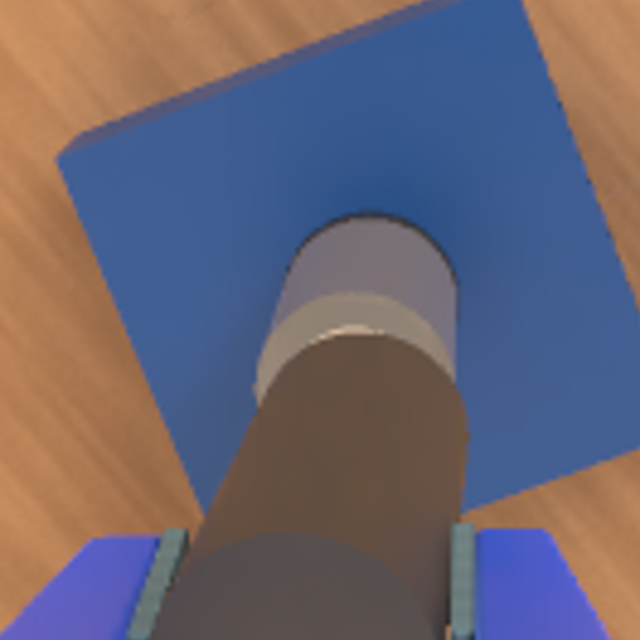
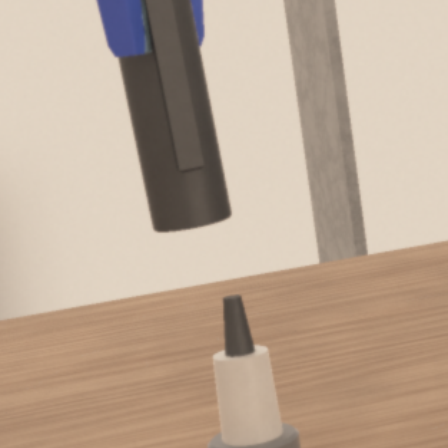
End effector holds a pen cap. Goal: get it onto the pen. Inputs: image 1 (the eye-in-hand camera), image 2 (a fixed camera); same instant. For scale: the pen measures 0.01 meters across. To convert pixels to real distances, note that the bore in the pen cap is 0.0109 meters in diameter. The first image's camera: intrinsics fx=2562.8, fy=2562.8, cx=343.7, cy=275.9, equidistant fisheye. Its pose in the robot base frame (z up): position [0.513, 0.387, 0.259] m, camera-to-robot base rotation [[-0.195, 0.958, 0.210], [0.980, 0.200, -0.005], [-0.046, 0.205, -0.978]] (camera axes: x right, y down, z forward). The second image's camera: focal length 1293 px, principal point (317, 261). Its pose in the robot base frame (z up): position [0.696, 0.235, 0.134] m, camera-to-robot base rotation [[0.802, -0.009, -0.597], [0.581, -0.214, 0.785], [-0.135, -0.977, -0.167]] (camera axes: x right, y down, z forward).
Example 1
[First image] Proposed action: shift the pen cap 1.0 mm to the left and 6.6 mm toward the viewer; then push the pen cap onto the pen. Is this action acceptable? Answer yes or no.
No. That move goes the wrong way. Shift the pen cap 1.0 mm to the left and 6.6 mm away from the viewer. Then push it straight on.
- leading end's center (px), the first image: (363, 434)
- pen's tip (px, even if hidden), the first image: (339, 478)
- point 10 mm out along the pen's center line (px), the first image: (332, 523)
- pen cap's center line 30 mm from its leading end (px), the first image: (322, 573)
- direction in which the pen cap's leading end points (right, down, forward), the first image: [0.08, -0.17, 0.98]
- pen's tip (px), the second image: (231, 296)
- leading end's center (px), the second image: (193, 223)
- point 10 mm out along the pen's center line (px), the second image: (222, 235)
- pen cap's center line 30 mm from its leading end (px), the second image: (156, 38)
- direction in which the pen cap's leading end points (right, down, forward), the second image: [0.18, 0.97, 0.18]
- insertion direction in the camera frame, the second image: [0.13, 0.98, 0.17]
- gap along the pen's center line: 12.0 mm
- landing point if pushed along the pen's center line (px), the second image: (204, 295)
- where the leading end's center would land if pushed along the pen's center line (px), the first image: (370, 386)
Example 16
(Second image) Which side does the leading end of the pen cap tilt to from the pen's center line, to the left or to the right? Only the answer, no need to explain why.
right
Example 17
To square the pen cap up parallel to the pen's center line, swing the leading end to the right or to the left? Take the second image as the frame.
left
